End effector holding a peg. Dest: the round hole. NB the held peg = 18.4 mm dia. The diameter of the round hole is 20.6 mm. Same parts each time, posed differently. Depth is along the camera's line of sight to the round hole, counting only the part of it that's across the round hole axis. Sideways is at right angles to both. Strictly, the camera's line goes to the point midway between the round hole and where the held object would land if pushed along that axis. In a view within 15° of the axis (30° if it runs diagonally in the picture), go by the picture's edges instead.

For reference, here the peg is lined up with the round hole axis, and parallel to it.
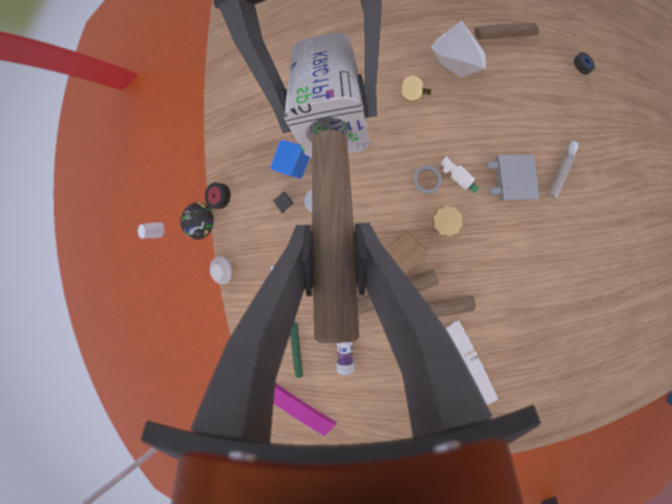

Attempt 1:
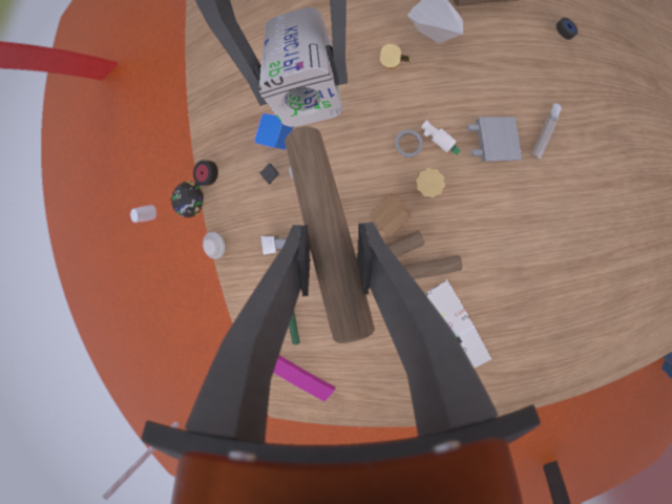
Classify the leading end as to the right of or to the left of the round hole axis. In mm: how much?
1.2 mm left

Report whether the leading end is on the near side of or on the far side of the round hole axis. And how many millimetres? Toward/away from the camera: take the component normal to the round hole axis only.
3.6 mm to the near side
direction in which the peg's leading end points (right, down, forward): [-0.25, -0.95, 0.17]

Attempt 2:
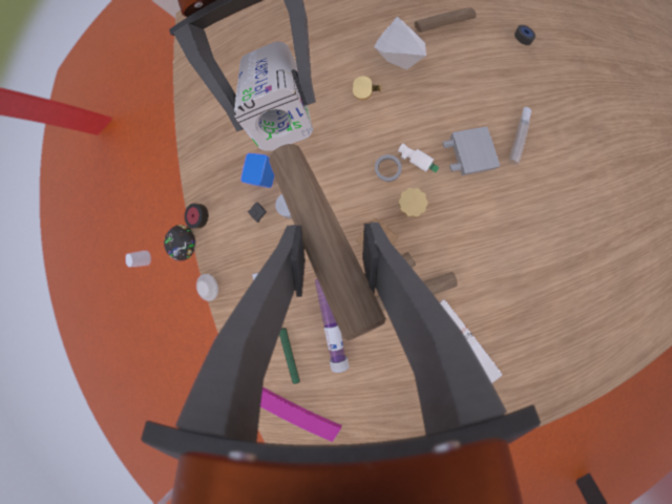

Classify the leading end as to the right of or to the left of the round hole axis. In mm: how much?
4.0 mm right

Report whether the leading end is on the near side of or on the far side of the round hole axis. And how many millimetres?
1.8 mm to the near side
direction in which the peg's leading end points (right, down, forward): [-0.39, -0.84, 0.37]

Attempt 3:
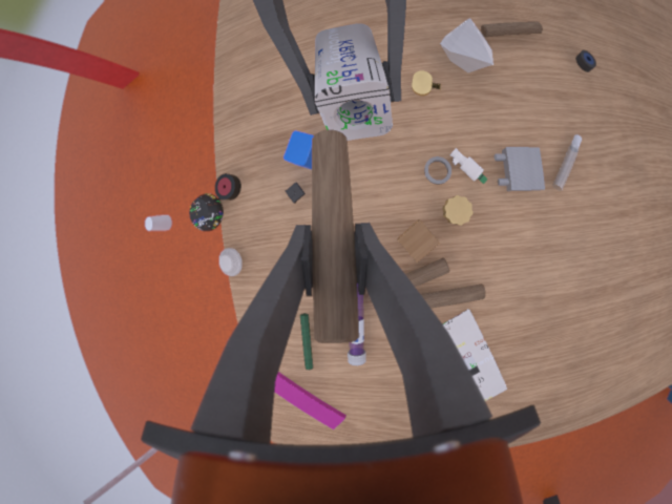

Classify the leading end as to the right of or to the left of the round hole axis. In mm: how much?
15.0 mm left
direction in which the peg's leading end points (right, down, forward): [-0.03, -0.96, 0.27]

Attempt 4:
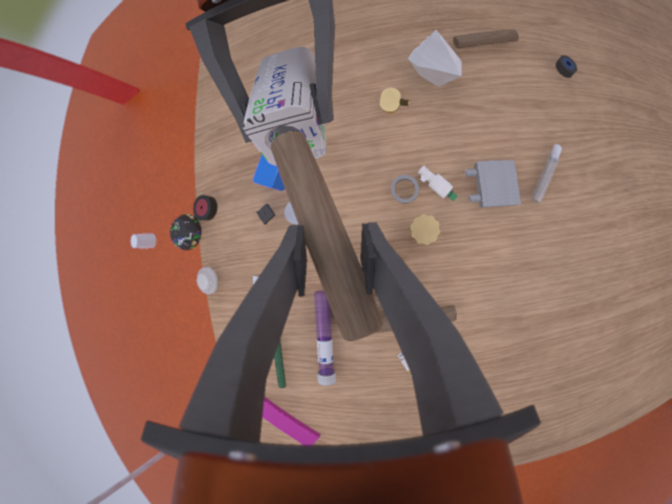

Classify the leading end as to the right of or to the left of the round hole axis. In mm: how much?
0.8 mm right

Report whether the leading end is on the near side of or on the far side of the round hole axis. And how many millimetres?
12.3 mm to the near side
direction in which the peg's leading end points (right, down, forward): [-0.37, -0.91, 0.18]

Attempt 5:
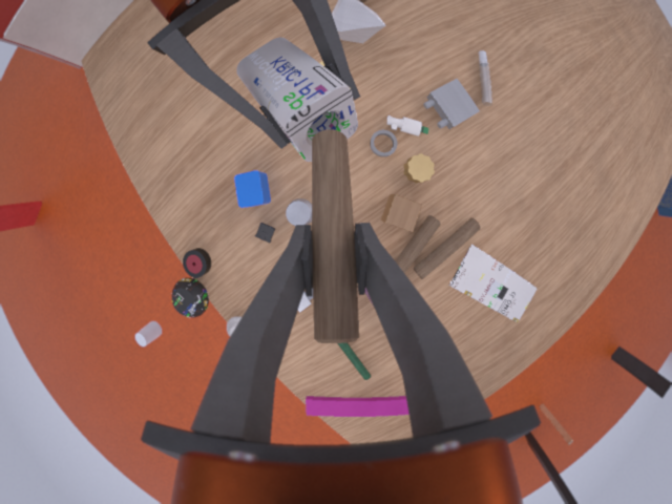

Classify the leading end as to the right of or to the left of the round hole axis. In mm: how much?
2.3 mm left

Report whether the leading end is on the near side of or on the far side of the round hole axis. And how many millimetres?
0.9 mm to the far side
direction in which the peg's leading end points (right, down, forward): [-0.03, -0.96, 0.27]

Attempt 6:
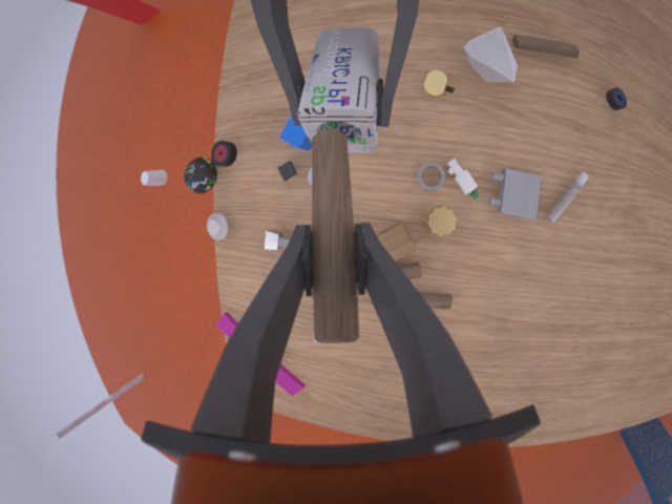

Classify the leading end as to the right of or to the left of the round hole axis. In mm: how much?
4.6 mm left

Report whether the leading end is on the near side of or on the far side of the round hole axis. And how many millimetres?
2.4 mm to the near side
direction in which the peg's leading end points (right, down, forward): [-0.03, -0.96, 0.27]

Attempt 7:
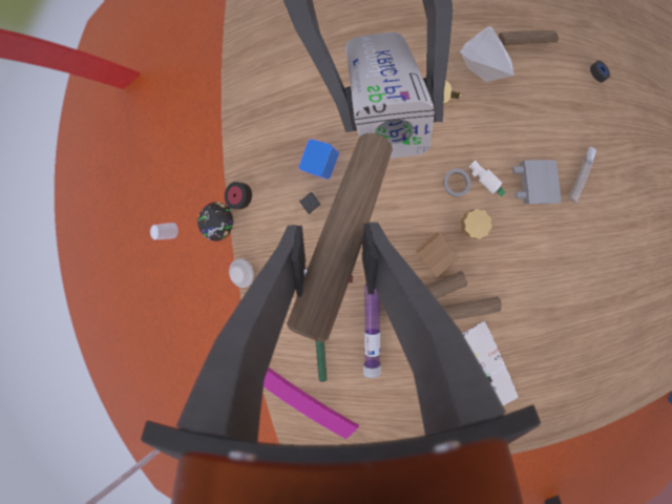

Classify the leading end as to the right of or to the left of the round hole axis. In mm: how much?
10.7 mm left

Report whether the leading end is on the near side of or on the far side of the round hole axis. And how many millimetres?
0.7 mm to the far side
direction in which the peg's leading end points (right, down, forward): [0.34, -0.91, 0.24]
